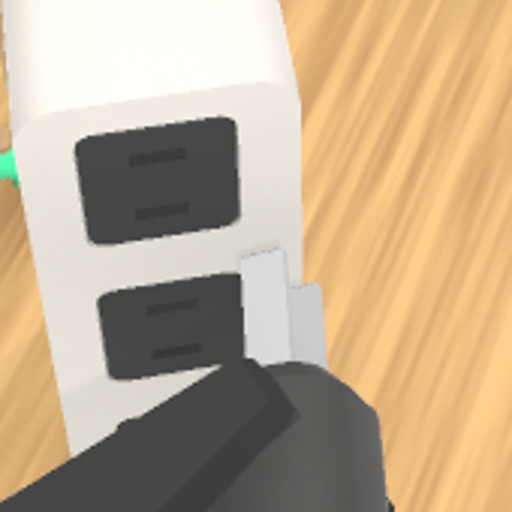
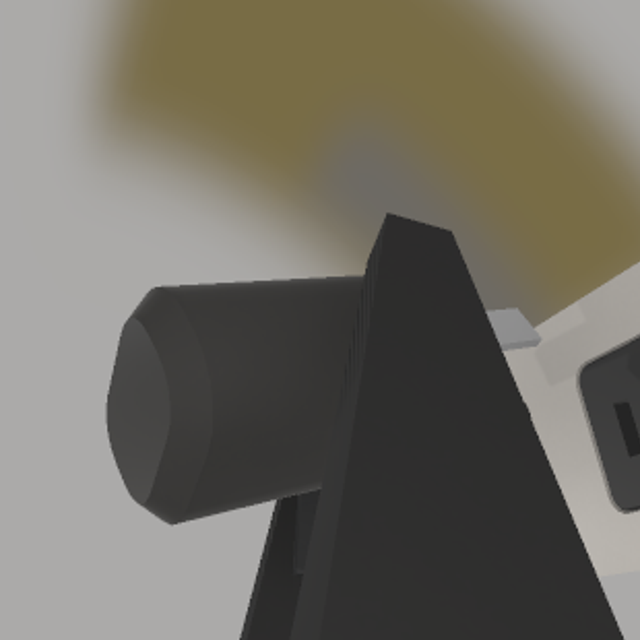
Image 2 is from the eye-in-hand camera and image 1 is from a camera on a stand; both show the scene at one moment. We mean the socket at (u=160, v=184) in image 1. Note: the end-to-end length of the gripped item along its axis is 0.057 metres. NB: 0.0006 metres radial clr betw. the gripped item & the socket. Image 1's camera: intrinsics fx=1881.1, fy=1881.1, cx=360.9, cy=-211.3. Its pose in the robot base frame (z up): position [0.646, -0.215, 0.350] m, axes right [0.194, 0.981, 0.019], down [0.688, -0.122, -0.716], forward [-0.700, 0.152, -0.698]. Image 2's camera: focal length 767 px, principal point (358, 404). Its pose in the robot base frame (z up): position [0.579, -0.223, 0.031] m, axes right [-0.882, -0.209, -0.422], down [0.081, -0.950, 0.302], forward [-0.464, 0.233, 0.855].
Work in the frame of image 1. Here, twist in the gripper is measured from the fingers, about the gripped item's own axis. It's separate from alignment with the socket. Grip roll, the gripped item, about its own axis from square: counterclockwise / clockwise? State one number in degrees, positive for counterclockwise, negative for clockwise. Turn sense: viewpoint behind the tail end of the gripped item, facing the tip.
0
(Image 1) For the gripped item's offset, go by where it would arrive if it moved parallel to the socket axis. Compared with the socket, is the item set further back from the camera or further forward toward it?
Further back
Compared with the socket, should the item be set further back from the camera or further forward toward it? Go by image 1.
Further forward
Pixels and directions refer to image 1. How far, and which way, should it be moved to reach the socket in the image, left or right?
14 mm left
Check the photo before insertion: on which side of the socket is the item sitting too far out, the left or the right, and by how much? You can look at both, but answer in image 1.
The right, 14 mm
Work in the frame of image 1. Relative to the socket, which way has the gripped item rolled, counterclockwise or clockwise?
counterclockwise
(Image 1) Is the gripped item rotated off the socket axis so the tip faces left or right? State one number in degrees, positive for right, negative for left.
6
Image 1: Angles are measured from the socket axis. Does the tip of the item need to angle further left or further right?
Further left
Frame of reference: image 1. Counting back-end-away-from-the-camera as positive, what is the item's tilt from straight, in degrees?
6 degrees
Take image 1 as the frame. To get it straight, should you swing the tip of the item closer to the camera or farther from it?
farther
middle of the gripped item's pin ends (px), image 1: (281, 270)
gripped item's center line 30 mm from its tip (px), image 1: (296, 485)
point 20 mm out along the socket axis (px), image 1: (179, 316)
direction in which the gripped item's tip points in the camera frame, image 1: [-0.09, -0.77, 0.63]
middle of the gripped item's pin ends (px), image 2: (507, 357)
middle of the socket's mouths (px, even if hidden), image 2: (492, 479)
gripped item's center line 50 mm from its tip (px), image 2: (194, 405)
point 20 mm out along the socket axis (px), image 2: (389, 496)
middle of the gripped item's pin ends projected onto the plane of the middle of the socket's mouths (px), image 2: (534, 355)
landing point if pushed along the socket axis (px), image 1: (275, 239)
